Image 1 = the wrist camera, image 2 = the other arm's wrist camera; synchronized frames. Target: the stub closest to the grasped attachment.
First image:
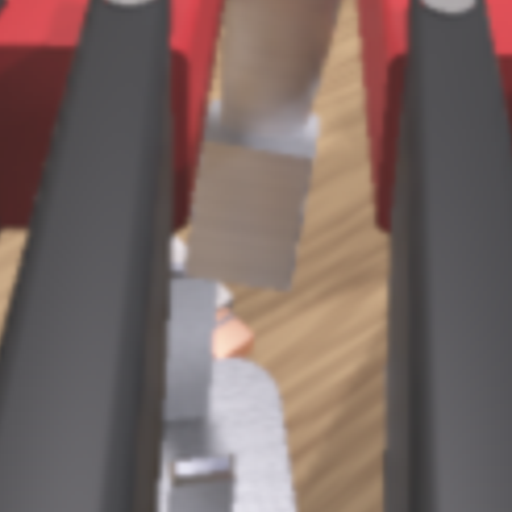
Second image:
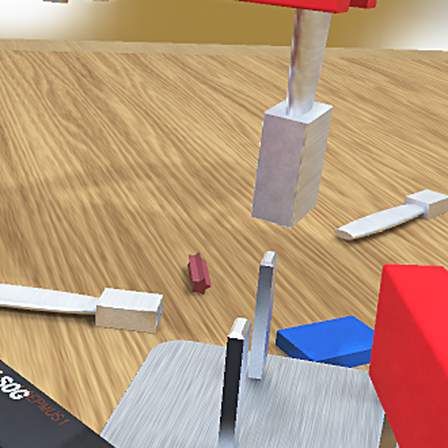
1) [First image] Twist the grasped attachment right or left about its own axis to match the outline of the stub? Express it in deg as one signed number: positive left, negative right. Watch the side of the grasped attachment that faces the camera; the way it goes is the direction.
-13
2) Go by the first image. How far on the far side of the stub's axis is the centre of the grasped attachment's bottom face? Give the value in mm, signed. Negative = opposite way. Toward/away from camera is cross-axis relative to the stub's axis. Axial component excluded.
8.2
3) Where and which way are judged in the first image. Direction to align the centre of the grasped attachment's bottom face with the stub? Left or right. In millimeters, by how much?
Left, 3.1 mm
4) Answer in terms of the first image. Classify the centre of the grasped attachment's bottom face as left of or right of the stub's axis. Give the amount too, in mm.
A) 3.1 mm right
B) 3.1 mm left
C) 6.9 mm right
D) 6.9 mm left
A
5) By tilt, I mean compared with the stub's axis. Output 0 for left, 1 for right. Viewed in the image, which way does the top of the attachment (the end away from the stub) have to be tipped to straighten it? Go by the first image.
0
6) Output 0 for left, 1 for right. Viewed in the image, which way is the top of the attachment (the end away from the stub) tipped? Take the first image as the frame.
1
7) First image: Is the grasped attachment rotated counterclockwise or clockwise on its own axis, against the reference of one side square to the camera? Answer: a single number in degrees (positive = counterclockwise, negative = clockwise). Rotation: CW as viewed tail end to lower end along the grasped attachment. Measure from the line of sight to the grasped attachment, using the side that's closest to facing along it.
-1
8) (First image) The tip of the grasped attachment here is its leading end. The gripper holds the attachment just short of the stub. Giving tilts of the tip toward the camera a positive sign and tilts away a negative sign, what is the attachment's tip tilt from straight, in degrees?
+3°
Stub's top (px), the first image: [203, 465]
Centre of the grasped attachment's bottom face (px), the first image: [240, 260]
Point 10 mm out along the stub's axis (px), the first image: [206, 416]
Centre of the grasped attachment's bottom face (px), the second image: [284, 211]
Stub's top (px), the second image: [240, 325]
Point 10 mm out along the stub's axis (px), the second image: [243, 285]
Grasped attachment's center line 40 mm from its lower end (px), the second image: [312, 20]
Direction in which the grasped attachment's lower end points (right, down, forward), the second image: [-0.11, 0.89, 0.45]
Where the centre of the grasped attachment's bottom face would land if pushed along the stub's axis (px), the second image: [269, 338]
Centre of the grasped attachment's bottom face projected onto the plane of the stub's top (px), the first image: [227, 414]
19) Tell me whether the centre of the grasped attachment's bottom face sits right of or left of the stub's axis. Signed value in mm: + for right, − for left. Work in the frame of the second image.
7.1
